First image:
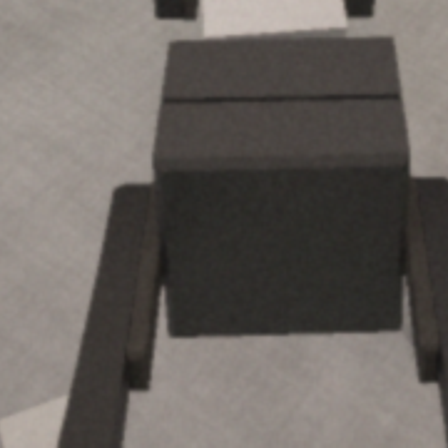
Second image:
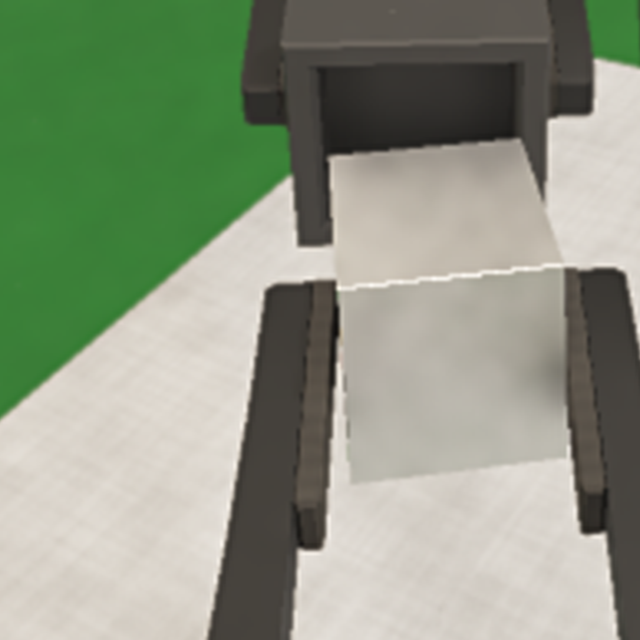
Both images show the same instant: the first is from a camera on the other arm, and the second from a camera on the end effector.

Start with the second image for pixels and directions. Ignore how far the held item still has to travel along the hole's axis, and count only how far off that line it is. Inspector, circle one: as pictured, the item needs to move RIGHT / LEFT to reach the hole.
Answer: Left
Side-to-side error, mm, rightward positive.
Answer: 1.2 mm
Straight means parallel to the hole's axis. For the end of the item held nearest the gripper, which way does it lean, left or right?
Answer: right
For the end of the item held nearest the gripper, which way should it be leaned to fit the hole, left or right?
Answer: left
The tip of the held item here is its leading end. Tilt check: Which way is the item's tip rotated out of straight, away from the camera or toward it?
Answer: The tip is rotated 14° away from the camera.
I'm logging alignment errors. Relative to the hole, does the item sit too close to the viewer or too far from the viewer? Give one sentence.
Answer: It sits too far from the viewer.
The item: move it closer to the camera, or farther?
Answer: Closer
